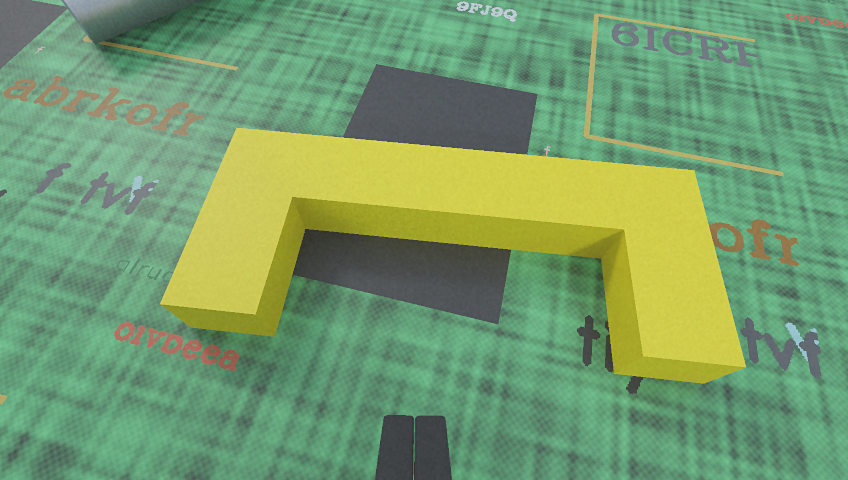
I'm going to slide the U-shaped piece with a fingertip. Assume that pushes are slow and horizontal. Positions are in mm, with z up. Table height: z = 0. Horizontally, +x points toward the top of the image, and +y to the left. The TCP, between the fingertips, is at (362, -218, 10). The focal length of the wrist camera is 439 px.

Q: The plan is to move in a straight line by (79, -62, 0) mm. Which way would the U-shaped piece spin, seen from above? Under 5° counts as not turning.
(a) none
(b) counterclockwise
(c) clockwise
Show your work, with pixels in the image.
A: The push goes from (414, 447) to (592, 197).
In the image, it goes mostly up.
The center of mass is at (454, 223).
The push's line passes right of the center of mass.
Pushing up, right of the center of mass, turns it counterclockwise.
Answer: b

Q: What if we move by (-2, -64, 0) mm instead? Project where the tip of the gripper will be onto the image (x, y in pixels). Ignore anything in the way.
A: (663, 455)

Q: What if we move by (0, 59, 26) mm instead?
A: (121, 434)

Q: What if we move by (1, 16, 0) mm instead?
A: (350, 442)

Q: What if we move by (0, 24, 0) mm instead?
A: (319, 447)

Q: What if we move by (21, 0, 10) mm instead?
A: (415, 353)
